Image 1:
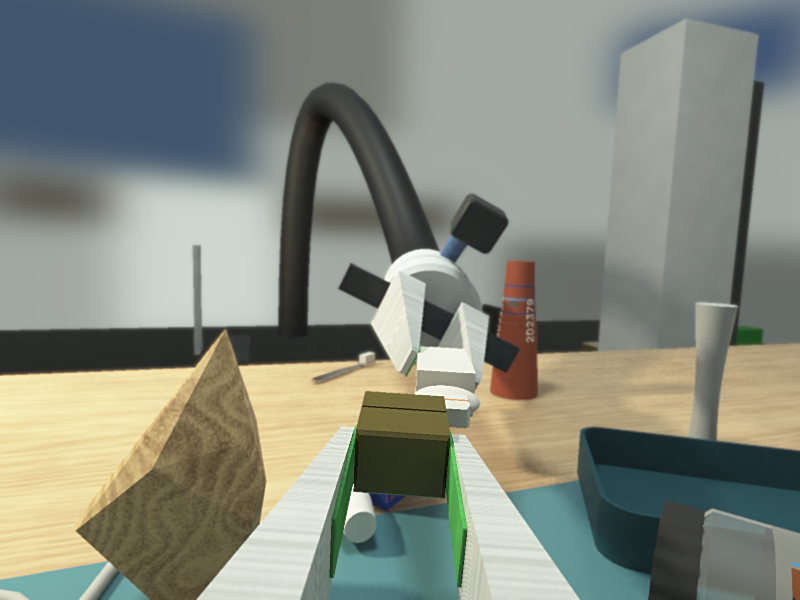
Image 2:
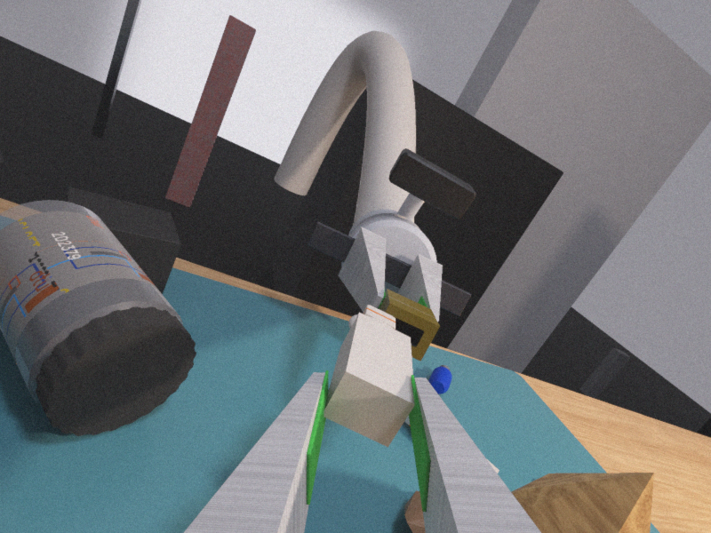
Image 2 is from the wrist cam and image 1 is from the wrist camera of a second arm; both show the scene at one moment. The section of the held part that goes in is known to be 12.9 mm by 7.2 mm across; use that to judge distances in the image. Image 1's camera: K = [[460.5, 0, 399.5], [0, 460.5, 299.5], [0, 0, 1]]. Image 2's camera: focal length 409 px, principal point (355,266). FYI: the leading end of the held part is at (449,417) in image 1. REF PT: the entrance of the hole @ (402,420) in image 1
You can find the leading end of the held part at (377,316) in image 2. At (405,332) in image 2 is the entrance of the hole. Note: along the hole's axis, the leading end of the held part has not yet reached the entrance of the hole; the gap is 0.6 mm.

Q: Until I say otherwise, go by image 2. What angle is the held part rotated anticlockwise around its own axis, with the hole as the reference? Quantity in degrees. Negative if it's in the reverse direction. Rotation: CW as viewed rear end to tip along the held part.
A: -0.8
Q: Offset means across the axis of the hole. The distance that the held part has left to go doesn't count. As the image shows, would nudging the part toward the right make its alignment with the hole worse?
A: No
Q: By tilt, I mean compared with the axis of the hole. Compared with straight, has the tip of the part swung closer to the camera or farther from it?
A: closer
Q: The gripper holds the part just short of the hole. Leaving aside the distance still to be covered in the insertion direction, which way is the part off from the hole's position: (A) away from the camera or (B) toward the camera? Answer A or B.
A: B
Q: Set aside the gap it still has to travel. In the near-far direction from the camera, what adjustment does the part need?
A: Move it farther from the camera.
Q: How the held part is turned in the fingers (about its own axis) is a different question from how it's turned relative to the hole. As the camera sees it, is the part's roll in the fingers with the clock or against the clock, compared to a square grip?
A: with the clock
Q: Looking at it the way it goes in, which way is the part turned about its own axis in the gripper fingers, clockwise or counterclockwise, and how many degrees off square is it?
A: 24.0° clockwise
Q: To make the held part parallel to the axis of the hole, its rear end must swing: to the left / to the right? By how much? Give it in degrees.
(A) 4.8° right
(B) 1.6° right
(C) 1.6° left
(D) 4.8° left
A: A
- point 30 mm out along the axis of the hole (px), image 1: (404,381)
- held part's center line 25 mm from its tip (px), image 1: (444,392)
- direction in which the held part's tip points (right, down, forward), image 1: [-0.05, 0.11, -0.99]
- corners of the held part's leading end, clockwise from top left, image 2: (369,304), (392,315), (385,327), (363,316)
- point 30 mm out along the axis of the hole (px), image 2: (413,363)
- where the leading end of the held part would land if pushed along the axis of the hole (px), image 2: (377,315)
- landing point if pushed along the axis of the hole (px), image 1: (449,418)
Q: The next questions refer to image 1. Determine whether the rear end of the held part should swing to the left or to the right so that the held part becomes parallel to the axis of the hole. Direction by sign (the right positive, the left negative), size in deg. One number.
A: -0.7
